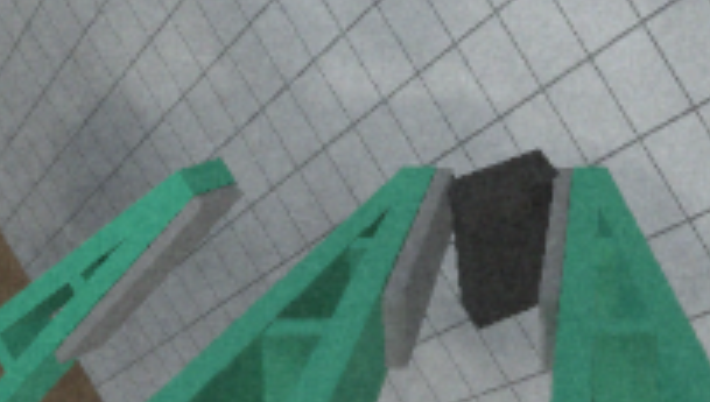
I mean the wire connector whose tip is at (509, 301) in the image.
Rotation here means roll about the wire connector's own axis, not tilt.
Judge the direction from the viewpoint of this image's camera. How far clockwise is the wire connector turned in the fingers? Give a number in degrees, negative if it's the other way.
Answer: -29.5
